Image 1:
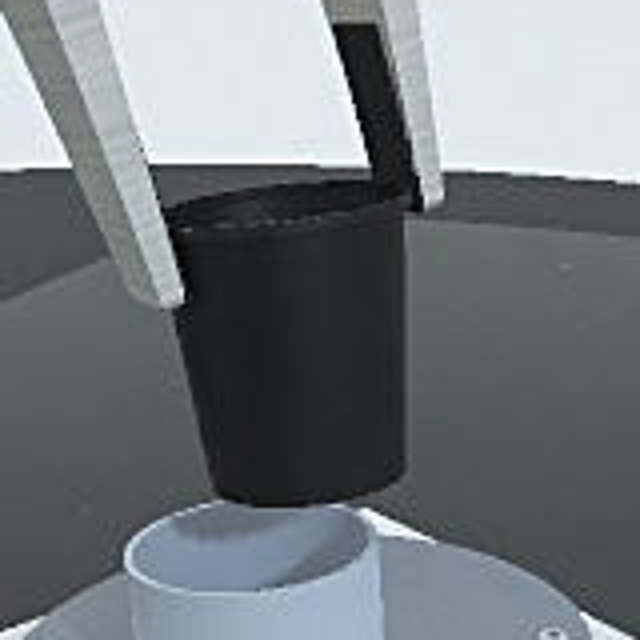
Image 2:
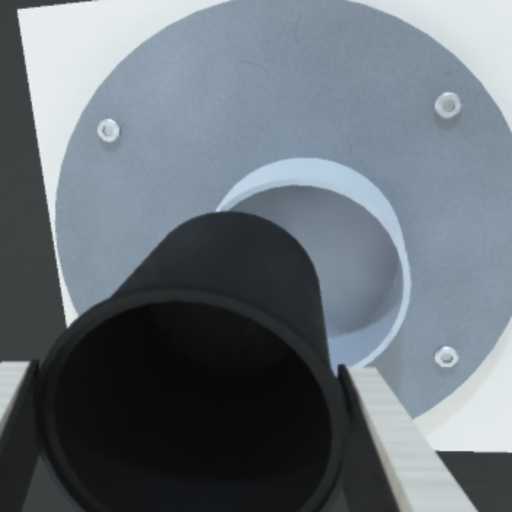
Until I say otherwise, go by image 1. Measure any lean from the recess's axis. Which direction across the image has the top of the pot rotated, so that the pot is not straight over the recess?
Left

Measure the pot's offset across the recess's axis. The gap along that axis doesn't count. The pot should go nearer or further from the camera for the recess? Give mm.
Nearer, 4.6 mm.

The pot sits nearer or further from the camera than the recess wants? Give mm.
Further, 4.6 mm.

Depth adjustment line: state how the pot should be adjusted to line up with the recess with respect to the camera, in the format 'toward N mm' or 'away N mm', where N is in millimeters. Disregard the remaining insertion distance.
toward 4.6 mm

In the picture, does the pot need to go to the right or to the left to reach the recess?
It needs to go to the left.

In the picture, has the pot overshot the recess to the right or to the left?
It has overshot to the right.

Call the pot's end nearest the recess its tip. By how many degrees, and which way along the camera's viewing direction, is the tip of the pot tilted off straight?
2° toward the camera

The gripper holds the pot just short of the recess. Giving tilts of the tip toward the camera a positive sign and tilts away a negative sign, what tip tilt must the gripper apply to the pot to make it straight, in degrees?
-2°

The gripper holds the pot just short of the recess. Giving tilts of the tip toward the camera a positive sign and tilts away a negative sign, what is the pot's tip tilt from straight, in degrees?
+2°
